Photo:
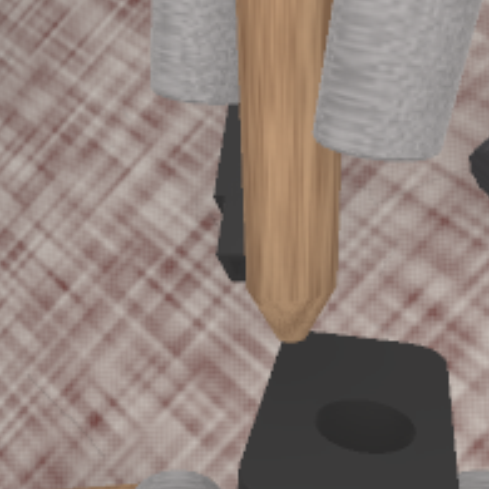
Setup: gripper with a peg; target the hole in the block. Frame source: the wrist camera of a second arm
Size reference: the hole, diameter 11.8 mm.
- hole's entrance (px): (364, 424)
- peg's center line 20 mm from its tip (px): (291, 174)
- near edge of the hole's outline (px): (363, 452)
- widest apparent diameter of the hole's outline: 102 px
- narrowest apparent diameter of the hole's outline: 52 px
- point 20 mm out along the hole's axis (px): (398, 258)
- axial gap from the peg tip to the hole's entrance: 4 mm
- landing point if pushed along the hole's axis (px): (288, 363)
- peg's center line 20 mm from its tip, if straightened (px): (310, 177)

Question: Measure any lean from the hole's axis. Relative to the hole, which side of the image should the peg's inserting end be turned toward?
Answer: Left

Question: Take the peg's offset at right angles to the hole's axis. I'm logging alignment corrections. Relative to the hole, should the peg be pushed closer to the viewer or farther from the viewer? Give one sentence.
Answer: It should be pushed closer to the viewer.

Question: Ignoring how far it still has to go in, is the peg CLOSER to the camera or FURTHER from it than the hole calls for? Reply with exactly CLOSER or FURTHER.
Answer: FURTHER

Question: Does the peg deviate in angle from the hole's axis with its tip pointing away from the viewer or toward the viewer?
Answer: toward

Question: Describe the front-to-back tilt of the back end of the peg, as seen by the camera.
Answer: Leaning away from the camera
